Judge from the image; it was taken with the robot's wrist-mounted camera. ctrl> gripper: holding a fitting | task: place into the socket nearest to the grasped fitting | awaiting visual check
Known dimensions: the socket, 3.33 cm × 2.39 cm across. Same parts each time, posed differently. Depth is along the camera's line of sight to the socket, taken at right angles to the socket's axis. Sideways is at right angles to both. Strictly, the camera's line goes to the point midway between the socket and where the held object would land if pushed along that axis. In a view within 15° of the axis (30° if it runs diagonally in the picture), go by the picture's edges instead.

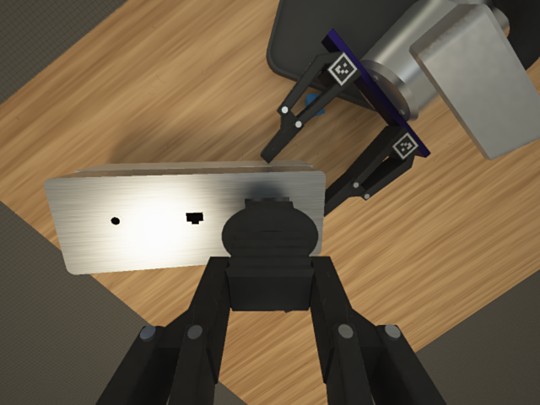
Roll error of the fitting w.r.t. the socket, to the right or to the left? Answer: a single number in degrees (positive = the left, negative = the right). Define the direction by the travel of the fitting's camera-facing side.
1

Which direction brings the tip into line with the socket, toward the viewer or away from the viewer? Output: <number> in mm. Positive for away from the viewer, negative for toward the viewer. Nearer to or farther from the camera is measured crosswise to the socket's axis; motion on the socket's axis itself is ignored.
3

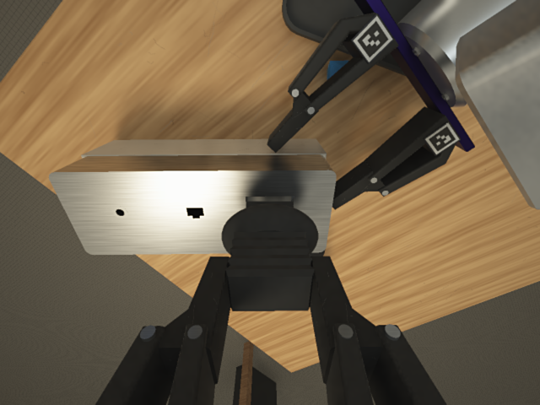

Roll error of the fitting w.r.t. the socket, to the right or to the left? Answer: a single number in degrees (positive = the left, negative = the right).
0

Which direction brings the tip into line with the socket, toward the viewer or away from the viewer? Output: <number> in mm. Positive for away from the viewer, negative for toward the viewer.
0

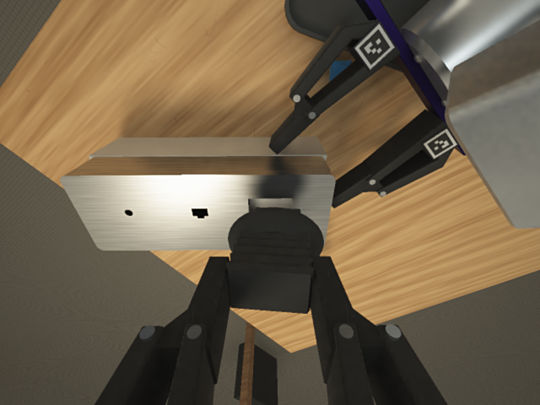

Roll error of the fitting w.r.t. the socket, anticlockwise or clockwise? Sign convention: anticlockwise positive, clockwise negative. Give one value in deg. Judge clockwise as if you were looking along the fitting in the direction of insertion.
0

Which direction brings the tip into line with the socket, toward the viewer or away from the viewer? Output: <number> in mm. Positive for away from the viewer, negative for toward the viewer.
0

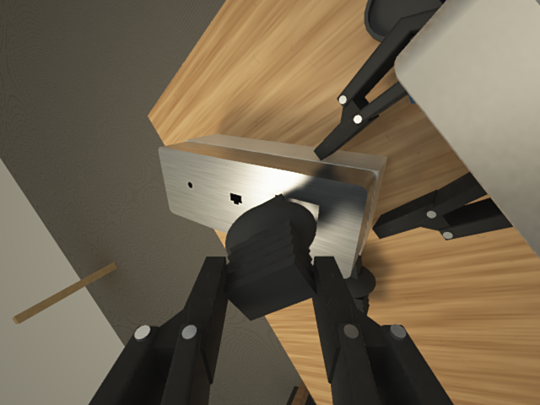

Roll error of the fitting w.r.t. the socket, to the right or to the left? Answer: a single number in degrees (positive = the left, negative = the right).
30

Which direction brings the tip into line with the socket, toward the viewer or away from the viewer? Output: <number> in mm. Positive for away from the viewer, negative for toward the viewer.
-8

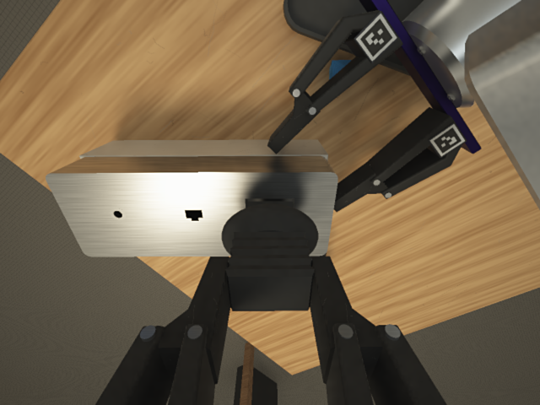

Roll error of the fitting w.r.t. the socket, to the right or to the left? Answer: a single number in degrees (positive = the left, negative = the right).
0

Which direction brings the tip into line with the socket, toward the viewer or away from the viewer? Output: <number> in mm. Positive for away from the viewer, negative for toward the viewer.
0

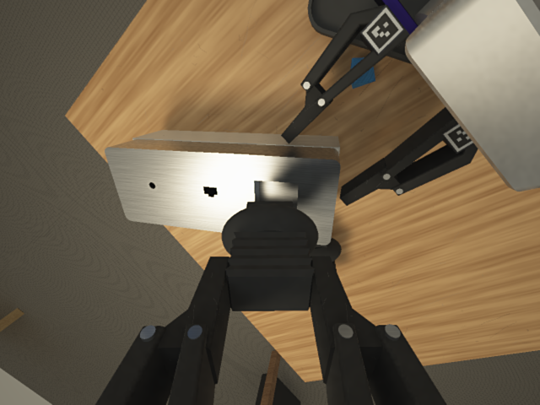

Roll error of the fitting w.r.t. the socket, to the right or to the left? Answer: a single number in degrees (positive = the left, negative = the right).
0

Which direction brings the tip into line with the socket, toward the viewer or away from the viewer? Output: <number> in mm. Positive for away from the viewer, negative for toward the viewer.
-5
